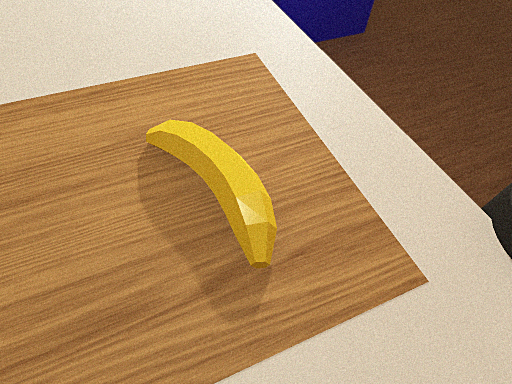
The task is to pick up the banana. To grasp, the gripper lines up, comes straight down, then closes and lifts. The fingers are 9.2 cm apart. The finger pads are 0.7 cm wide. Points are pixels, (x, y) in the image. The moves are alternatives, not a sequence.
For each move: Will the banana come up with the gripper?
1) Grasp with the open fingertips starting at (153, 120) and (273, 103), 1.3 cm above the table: No.
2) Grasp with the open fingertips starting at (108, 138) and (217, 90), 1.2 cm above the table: No.
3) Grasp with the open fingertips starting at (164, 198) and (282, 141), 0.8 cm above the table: Yes.
